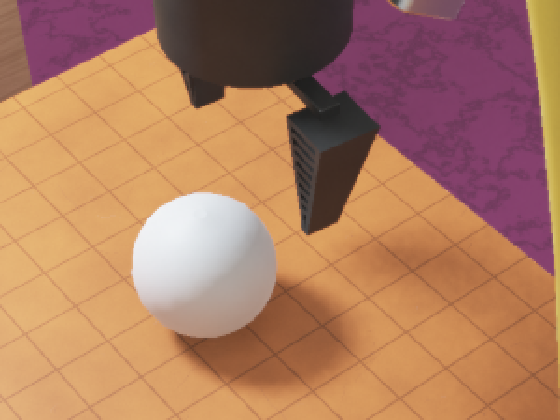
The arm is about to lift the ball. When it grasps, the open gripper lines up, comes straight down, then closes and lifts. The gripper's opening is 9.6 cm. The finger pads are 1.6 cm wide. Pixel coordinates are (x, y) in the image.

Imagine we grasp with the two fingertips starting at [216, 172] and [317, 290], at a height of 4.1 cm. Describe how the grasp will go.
It slips out as the fingers close.
